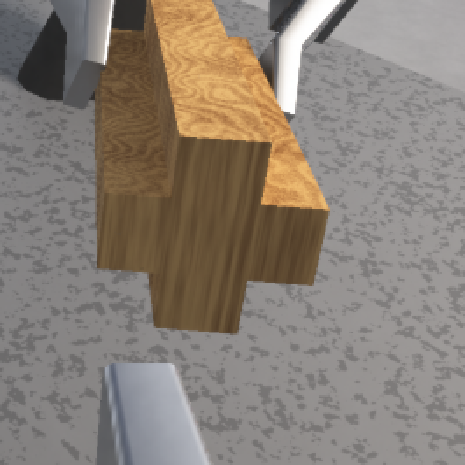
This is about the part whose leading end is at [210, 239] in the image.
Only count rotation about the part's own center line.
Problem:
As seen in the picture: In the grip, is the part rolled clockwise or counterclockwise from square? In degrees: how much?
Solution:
counterclockwise, 12.4°
